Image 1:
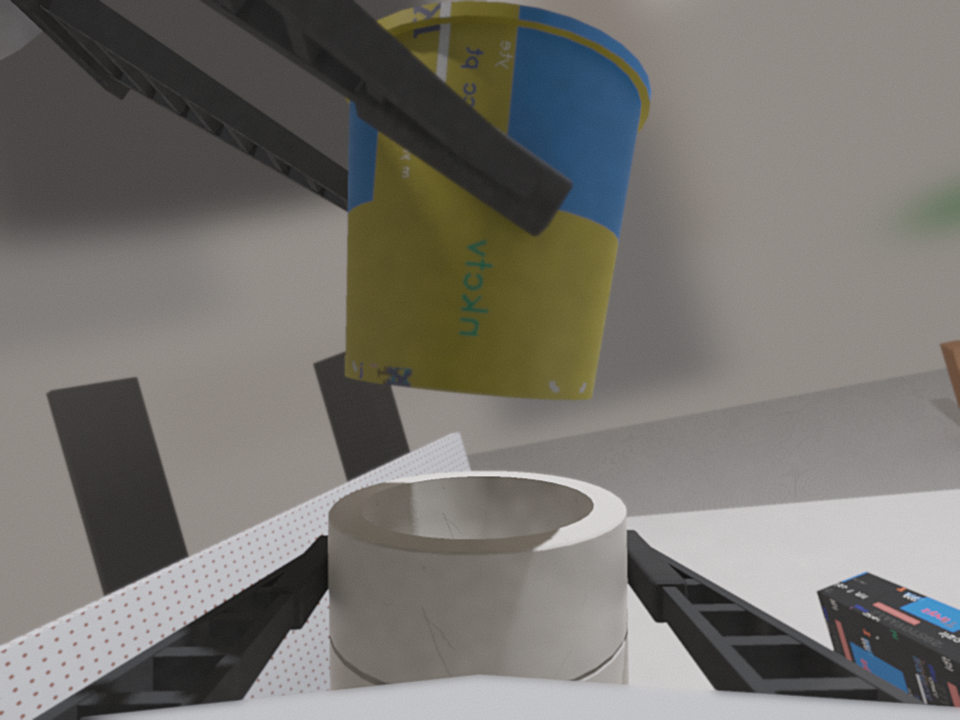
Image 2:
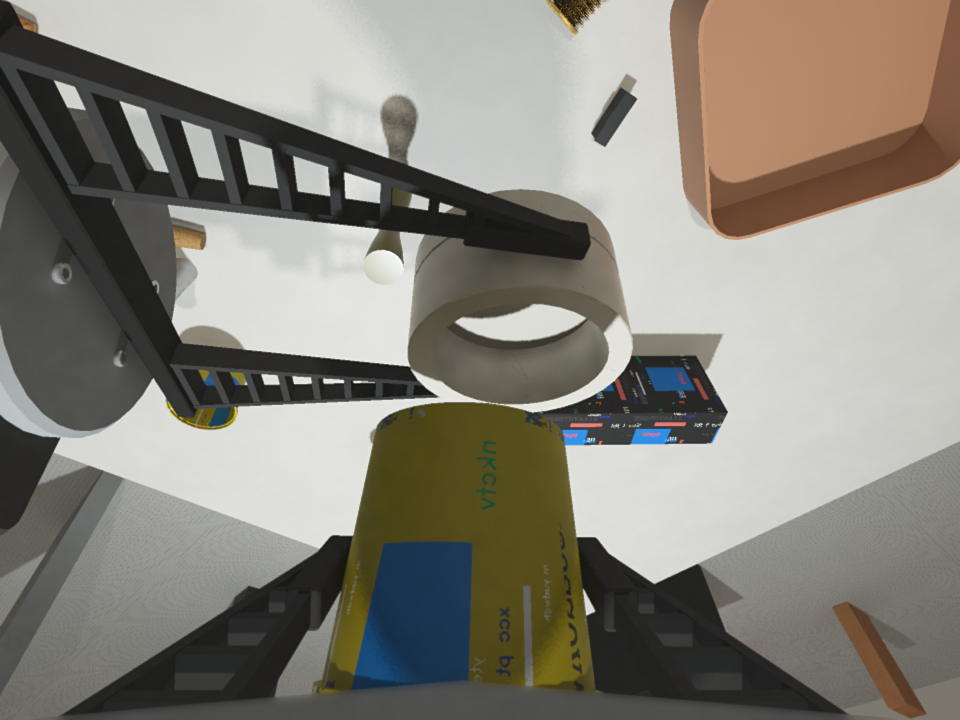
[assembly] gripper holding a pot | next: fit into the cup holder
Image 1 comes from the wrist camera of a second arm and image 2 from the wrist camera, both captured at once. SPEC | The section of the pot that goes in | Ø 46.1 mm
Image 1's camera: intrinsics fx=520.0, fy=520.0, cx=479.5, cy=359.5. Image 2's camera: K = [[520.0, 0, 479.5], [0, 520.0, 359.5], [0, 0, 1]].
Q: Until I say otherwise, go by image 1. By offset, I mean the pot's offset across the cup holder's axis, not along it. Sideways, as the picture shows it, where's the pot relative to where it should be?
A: Too far left
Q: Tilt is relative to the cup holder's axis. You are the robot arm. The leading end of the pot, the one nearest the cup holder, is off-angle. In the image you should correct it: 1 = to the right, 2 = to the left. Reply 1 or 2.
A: 1
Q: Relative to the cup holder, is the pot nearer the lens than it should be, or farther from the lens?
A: Nearer
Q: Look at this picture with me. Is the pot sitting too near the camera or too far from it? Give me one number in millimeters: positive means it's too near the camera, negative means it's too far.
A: +13.8 mm
